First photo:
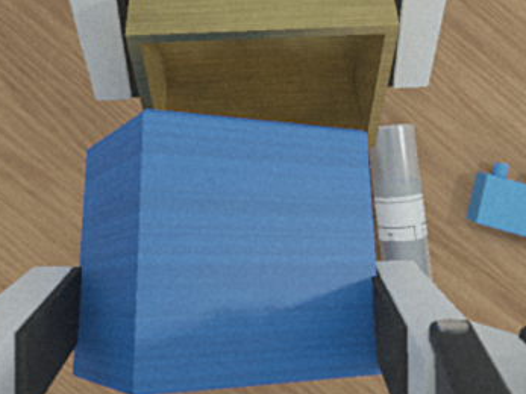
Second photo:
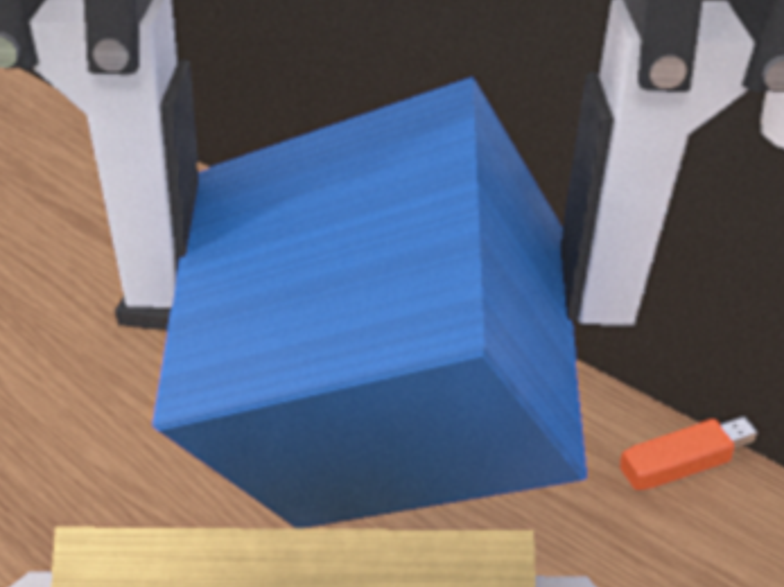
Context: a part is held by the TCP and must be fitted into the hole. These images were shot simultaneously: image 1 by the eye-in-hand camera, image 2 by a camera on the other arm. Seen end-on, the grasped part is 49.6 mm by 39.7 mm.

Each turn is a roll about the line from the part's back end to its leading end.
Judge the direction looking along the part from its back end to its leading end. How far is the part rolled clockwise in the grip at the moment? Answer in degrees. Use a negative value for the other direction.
28.0

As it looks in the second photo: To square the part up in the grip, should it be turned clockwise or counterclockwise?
Clockwise

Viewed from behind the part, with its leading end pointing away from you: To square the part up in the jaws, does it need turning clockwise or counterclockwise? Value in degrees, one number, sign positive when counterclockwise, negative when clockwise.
28.0
